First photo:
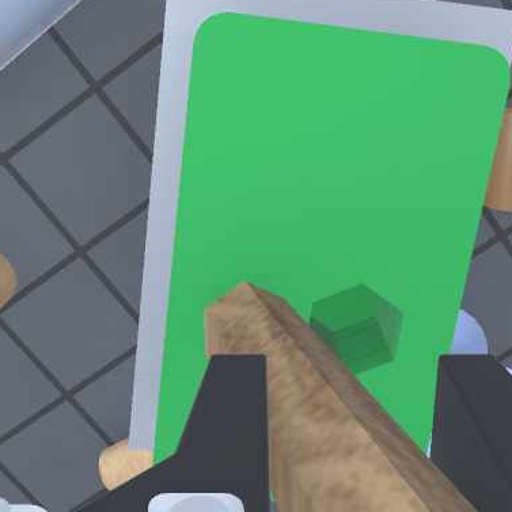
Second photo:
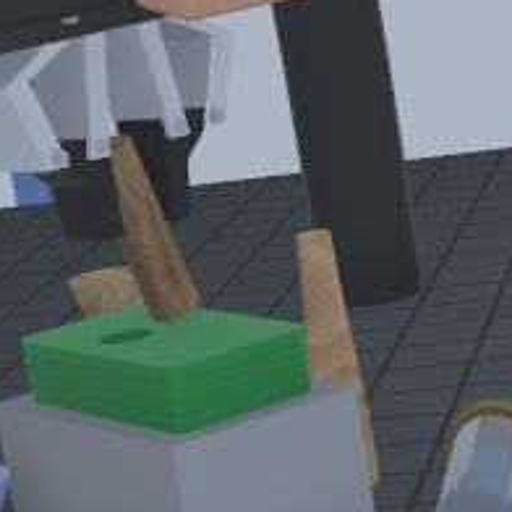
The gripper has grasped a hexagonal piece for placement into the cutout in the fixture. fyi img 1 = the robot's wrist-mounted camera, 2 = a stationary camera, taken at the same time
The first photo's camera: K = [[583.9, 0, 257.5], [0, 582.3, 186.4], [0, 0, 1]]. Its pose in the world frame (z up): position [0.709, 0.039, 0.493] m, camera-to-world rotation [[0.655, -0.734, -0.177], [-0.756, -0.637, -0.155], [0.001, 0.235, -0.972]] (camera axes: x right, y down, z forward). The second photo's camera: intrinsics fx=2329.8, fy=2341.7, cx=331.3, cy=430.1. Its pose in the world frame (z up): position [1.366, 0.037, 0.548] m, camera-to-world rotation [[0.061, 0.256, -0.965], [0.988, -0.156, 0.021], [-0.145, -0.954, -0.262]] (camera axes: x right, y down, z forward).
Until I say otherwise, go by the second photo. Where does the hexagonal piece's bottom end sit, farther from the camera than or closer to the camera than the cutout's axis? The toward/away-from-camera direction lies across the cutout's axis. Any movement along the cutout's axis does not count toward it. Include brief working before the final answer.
The second photo: tip at [176, 309], cutout at [124, 336]
The first photo: tip at [245, 325], cutout at [354, 331]
Let g be the gap along the axis, d the offset away from the second photo's camera, and s the offset to the right in the second photo
s ≈ 16.6 mm
In the second photo it looks 5.4 mm out along the axis: 0.98 g + 0.21 d = 5.4
In the first photo it looks -16.7 mm across the axis (right is positive): -0.84 d - 0.54 s = -16.7
Solving: g = 3.5 mm, d = 9.2 mm
Final answer: Farther
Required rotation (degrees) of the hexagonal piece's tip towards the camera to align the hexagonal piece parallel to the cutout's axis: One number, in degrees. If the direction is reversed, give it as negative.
12
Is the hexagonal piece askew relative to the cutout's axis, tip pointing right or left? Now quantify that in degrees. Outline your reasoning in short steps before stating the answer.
Tip at [176, 309]
50 mm back along its center line: [113, 164]
If it were straight, that would be at [149, 146]
The difference has a component of 38.8 px left
At about 3.4 px/mm, that's 38.8 / 3.4 = 11.4 mm
Its tail end leans asin(11.4 / 50) = 13° that way, so its tip points right
Final answer: Right, 13 deg
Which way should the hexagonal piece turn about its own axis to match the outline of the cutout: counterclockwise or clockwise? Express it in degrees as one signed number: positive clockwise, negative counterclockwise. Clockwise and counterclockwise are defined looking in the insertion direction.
7
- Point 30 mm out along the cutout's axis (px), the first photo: [393, 448]
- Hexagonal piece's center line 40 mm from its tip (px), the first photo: [357, 492]
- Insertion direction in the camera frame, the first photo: [0.00, -0.24, 0.97]
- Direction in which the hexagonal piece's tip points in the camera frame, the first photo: [-0.31, -0.21, 0.93]
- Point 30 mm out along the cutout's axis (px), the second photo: [107, 238]
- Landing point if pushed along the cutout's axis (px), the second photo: [178, 321]
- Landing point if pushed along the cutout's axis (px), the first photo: [245, 315]
